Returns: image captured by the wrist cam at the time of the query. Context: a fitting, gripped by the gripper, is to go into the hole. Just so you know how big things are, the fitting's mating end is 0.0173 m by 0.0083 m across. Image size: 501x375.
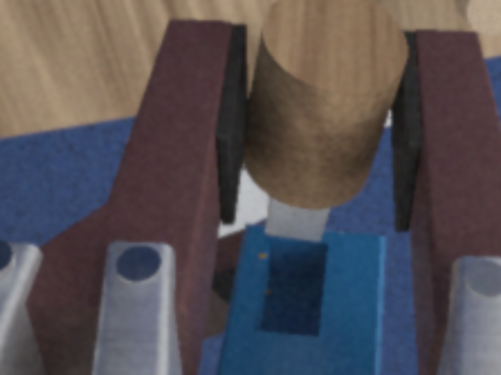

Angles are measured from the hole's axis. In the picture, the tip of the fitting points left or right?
left

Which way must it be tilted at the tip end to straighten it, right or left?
right

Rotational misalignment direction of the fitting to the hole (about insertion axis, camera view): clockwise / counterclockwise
counterclockwise

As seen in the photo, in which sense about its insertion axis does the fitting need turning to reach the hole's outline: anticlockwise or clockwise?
clockwise

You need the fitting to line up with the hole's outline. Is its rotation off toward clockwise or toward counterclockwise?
It's off toward counterclockwise.
